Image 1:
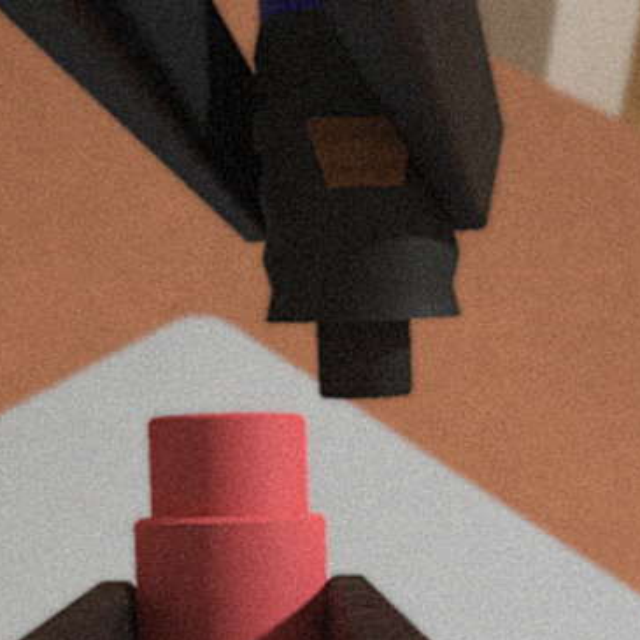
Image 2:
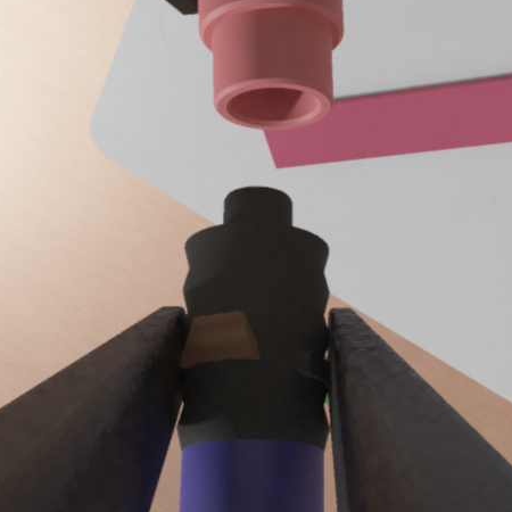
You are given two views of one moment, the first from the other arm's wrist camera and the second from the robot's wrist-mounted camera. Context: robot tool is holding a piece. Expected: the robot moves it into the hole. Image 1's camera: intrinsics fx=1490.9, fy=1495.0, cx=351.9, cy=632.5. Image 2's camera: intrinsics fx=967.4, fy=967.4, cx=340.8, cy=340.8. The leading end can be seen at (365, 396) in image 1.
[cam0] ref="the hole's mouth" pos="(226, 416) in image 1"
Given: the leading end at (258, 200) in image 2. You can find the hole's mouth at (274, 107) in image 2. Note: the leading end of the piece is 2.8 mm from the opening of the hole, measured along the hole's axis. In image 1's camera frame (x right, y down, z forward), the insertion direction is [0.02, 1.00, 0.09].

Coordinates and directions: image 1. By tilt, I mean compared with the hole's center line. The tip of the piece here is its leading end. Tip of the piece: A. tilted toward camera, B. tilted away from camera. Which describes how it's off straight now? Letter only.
B
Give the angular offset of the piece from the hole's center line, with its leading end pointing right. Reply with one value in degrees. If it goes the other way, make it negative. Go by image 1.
+1
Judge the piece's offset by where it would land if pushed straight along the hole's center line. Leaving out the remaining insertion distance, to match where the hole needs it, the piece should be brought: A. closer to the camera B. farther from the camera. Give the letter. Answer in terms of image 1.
A
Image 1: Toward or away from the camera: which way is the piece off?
Away from the camera
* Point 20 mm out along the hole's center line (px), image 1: (218, 179)
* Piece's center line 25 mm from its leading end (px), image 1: (357, 135)
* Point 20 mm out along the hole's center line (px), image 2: (279, 278)
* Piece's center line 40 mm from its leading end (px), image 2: (252, 489)
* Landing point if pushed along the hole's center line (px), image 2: (258, 181)
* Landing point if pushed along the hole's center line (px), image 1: (366, 424)
